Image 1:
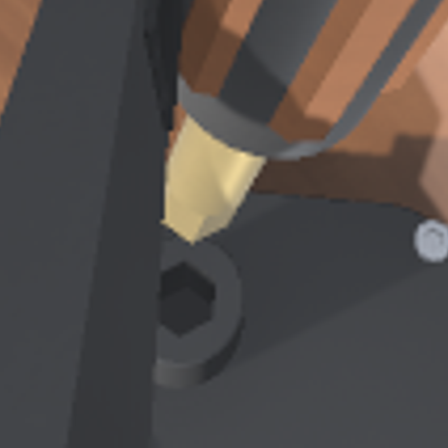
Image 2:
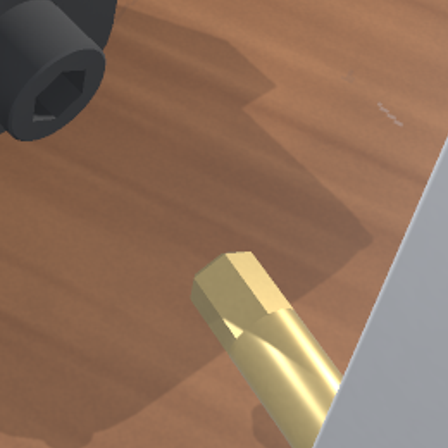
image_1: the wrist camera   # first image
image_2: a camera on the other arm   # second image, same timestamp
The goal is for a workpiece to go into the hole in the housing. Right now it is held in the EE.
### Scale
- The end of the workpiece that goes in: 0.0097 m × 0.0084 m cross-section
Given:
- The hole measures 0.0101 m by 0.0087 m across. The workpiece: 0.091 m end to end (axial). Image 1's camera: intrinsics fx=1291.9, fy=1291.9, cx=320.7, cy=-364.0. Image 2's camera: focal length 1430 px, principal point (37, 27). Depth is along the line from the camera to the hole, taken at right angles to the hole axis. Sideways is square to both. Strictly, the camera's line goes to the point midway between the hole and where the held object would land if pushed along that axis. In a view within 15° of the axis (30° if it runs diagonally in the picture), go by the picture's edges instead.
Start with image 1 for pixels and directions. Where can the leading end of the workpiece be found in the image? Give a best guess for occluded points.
(193, 202)

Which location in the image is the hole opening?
(183, 297)

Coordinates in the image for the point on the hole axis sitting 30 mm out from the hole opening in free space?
(183, 217)

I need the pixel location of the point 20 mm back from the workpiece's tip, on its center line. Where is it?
(225, 138)

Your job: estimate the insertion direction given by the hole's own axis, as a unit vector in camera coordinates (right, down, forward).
[-0.08, 0.69, 0.72]

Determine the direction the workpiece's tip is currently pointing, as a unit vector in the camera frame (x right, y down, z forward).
[-0.25, 0.66, 0.71]

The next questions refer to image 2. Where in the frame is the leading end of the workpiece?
(217, 271)

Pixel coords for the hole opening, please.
(59, 95)

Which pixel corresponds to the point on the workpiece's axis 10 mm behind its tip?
(262, 334)

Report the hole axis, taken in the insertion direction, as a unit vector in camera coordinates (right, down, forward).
[-0.61, -0.61, 0.50]

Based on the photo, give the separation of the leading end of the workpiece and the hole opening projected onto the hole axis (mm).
33

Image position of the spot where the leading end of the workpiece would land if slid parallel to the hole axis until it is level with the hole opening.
(52, 101)

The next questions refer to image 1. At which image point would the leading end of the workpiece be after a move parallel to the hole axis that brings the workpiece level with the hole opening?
(191, 293)

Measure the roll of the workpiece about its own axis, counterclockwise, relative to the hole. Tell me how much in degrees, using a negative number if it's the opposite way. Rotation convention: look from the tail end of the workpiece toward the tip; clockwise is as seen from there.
3

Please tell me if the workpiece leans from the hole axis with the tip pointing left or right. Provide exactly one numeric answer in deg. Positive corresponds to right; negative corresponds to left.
-10

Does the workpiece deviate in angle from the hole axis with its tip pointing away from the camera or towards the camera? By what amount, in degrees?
2° away

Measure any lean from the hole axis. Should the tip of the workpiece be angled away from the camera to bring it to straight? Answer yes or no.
no

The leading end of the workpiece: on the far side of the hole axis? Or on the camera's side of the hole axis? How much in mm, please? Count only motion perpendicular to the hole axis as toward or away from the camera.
0 mm

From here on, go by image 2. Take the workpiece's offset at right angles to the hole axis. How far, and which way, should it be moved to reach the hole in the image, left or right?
1 mm right

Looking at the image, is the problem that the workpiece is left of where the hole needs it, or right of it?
It's left of it.

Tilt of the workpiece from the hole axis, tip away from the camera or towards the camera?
away

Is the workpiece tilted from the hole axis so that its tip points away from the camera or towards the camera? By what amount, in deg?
5° away
